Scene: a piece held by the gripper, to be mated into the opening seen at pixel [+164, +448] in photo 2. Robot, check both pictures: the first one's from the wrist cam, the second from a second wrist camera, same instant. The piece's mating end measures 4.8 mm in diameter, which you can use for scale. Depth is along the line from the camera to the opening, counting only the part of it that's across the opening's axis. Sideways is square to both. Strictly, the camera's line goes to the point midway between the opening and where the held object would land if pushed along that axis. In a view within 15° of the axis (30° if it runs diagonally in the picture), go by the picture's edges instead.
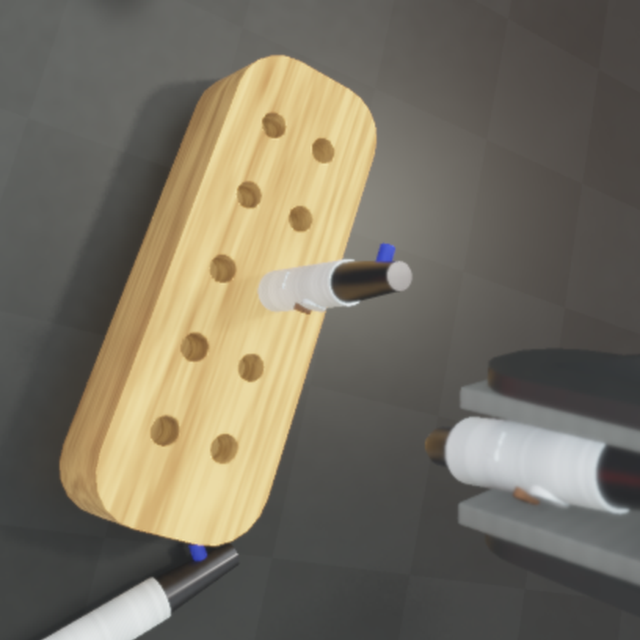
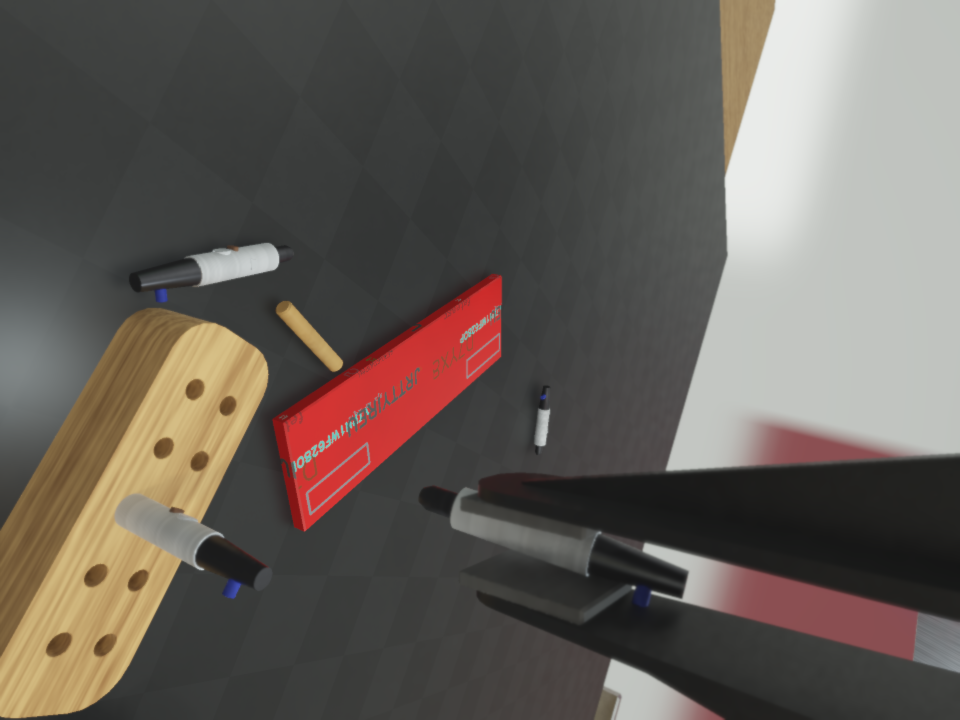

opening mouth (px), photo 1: (251, 367)
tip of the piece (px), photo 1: (435, 444)
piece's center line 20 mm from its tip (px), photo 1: (532, 459)
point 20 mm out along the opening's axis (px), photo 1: (304, 367)
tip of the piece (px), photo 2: (422, 495)
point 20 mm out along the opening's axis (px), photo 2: (223, 474)
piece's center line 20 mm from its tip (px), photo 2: (517, 527)
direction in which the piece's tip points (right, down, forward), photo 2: [-0.89, -0.21, 0.40]
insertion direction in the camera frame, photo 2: [-0.87, -0.22, 0.44]
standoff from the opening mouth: 65.5 mm
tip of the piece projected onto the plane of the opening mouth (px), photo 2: (195, 408)
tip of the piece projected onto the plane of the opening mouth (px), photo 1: (218, 422)
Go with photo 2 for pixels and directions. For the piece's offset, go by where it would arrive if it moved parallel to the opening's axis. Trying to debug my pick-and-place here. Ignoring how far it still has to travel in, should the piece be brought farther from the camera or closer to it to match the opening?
Closer
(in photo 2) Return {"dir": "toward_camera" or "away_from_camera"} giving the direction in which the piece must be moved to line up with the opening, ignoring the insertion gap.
{"dir": "toward_camera"}
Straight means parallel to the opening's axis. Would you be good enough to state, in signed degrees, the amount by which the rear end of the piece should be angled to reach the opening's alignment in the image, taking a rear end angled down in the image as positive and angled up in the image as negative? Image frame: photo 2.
+2°
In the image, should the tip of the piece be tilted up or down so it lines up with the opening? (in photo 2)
up
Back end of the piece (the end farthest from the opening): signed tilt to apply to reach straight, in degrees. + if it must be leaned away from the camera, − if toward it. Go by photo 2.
-2°
